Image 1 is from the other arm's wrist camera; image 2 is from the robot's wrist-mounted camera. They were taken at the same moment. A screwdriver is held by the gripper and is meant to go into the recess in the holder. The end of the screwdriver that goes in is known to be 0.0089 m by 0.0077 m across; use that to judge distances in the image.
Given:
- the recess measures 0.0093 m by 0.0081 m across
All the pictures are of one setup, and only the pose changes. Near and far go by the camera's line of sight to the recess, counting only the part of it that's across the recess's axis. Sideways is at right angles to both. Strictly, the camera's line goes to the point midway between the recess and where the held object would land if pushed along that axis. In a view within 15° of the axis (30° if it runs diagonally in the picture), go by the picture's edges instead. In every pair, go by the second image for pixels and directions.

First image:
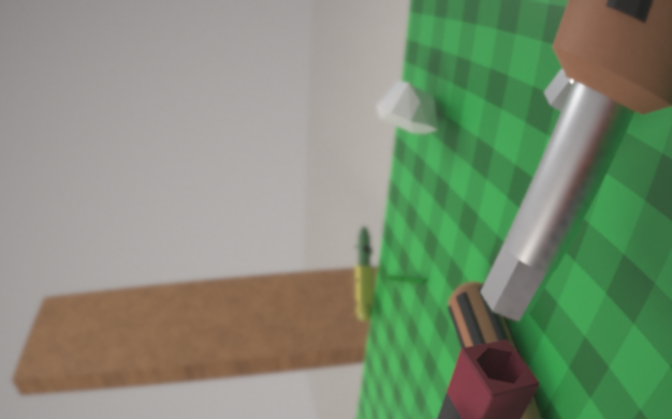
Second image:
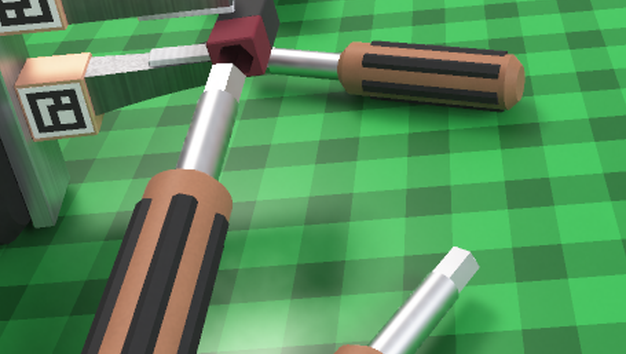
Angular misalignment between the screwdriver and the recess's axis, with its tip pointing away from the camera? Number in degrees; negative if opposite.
-9

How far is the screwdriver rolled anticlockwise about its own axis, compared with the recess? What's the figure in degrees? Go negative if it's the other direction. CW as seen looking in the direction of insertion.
-4

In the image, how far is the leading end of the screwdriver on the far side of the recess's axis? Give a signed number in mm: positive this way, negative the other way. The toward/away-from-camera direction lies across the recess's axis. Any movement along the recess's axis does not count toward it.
-3

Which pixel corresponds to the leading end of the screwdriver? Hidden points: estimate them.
[227, 75]

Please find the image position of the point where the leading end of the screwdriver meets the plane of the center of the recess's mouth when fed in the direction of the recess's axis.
[237, 48]

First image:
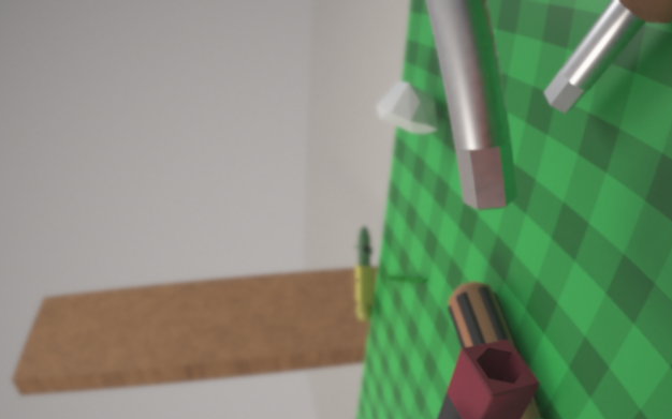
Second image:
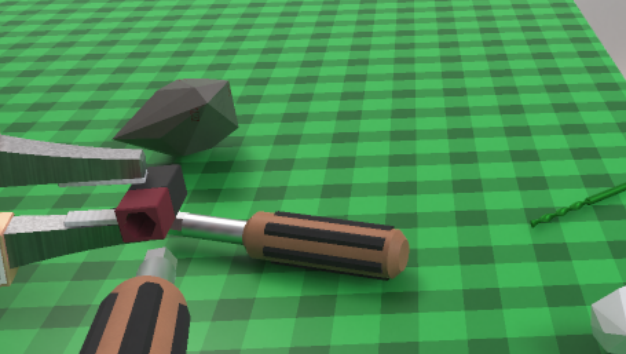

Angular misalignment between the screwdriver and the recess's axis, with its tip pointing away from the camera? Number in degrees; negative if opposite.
19

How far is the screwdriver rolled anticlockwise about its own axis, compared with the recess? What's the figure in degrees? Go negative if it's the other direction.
0

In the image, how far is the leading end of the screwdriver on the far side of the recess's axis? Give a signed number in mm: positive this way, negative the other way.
-9

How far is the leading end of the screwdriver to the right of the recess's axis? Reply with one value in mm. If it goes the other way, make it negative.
9

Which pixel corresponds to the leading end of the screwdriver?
[159, 262]

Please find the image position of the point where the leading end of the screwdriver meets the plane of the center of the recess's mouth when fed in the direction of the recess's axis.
[183, 214]

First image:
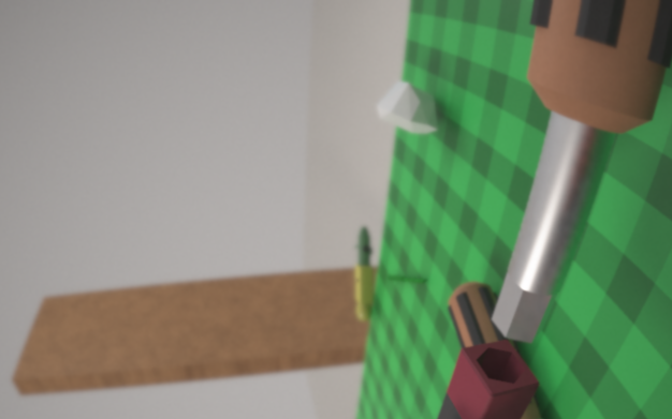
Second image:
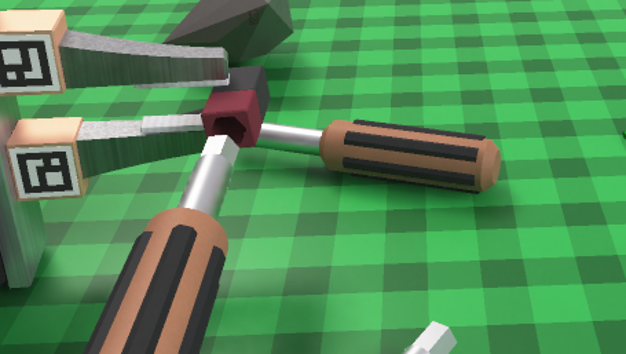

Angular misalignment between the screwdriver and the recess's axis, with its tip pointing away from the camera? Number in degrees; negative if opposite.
0

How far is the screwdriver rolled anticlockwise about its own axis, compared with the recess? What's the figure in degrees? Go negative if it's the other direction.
0

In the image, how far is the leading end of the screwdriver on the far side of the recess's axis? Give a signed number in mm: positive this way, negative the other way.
0

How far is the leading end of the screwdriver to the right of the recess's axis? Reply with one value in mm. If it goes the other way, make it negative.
0

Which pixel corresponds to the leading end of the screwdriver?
[221, 148]

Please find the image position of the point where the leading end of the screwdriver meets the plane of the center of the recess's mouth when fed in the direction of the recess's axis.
[228, 130]
